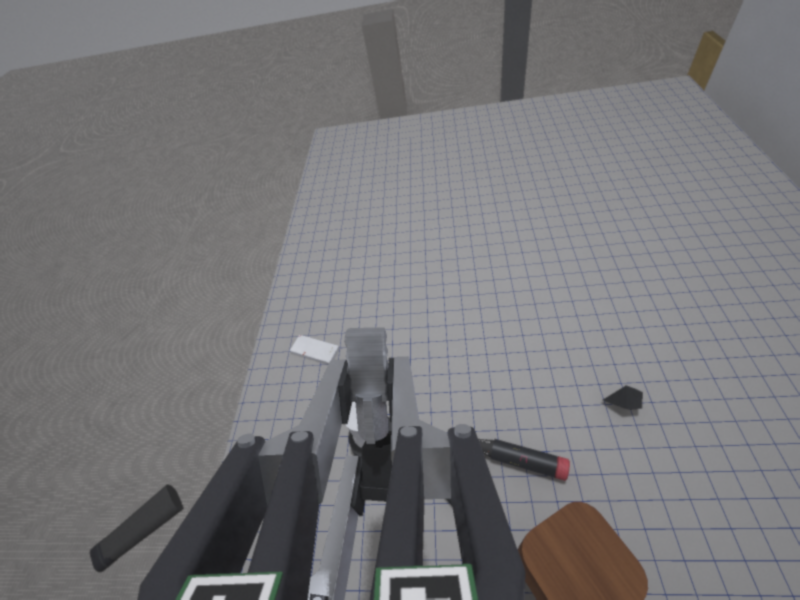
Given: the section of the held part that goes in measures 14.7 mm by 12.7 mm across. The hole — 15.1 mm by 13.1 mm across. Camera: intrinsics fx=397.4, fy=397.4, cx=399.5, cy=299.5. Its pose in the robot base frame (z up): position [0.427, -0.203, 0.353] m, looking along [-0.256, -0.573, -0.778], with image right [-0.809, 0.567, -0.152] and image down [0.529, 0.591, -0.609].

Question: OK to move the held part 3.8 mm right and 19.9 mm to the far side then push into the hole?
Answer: No. Tilt the held part's rear end 10° to the far side, pivoting on its tip. Roll it 6° clockwise, as seen from its rear end. Then make that move, and push it straight in.

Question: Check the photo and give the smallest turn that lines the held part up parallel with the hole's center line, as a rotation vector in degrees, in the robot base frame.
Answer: [8, -6, 1]

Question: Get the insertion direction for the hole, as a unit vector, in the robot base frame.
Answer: [0.47, 0.55, -0.69]

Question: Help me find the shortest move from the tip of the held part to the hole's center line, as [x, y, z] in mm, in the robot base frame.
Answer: [-8.2, -11.4, -14.6]

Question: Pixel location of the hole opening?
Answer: (382, 439)

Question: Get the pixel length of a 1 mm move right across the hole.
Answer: 2.1

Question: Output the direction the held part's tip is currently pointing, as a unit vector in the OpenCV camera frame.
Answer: [0.05, 0.96, 0.28]

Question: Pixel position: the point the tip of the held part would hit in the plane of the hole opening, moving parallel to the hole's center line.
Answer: (374, 460)

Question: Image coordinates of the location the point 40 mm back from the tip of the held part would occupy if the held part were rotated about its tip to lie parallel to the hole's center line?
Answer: (369, 337)
